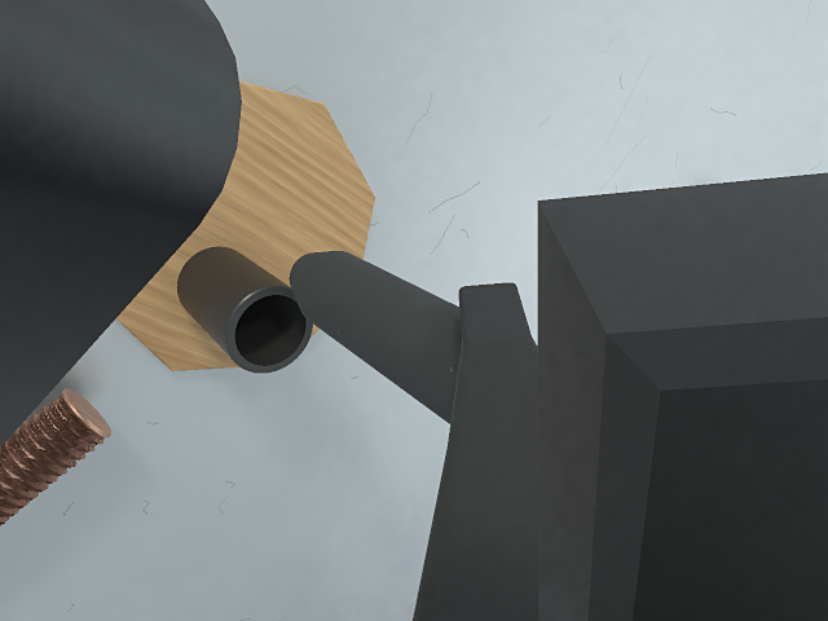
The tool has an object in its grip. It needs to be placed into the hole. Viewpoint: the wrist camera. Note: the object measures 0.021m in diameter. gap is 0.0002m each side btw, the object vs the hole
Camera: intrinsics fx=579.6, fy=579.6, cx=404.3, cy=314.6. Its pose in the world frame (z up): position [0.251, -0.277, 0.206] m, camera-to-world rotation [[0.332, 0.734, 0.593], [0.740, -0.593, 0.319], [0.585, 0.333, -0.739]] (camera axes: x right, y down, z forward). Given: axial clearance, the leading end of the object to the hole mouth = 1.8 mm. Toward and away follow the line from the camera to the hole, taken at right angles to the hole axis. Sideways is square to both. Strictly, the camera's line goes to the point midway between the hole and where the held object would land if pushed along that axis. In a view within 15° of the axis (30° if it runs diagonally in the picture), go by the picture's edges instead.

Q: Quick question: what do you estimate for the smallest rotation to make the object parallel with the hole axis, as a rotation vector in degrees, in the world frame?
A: [0, 0, 0]
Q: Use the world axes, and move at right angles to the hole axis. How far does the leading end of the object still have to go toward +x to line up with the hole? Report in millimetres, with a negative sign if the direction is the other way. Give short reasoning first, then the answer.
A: Move toward the bottom of the picture ≈ 18.9 mm, along [0.34, -0.94, 0.00]
Move away from the viewer ≈ 1.6 mm, along [0.94, 0.34, 0.00]
x: 18.9 × 0.34 + 1.6 × 0.94 = 7.9 mm
So: 7.9
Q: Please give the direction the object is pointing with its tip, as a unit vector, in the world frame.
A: [0.00, 0.00, -1.00]
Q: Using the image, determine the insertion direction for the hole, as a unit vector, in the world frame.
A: [0.00, 0.00, -1.00]
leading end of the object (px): (311, 275)
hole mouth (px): (271, 331)
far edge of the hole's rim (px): (297, 348)
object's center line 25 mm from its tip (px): (358, 304)
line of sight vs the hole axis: 33°
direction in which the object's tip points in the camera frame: [-0.59, -0.33, 0.74]
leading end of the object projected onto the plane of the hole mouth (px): (308, 274)
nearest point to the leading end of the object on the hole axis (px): (274, 333)
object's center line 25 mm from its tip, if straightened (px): (358, 304)
